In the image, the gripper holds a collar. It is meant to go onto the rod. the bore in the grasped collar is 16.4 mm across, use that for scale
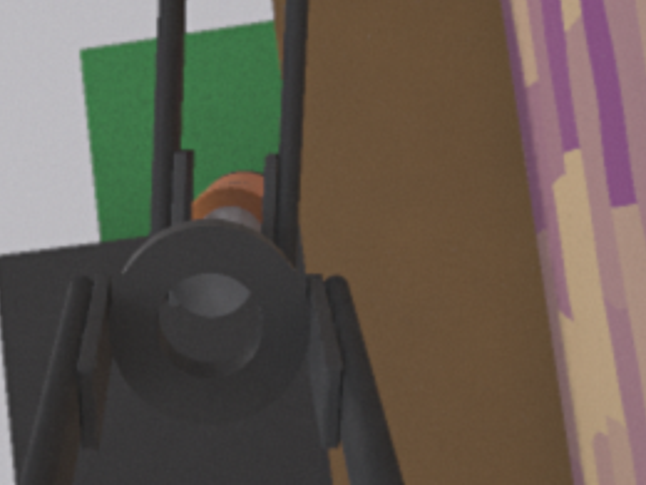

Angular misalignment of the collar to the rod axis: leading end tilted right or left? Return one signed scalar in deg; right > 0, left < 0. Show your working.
Leading end at (209, 312)
10 mm back along its center line: (209, 325)
If it were straight, that would be at (202, 325)
The difference has a component of 6.8 px right
At about 6.47 px/mm, that's 6.8 / 6.47 = 1.1 mm
Its tail end leans asin(1.1 / 10) = 6° that way, so its leading end points left
So: -6
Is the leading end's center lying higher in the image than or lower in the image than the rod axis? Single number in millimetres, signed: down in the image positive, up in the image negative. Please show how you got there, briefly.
Leading end at (209, 312), rod at (211, 274)
Gap along the axis ≈ 2.6 mm
Pushed straight on, it lands at (210, 309)
Its miss has a component of 35.0 px down in the image
Scale that way ≈ 5.98 px/mm
Offset = 35.0 / 5.98 = 5.9 mm
So: 5.9
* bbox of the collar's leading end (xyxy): [114, 219, 303, 405]
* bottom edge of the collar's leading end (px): (209, 405)
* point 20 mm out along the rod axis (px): (197, 297)
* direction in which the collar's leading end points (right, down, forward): [-0.01, -0.09, 1.00]
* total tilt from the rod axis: 6 degrees
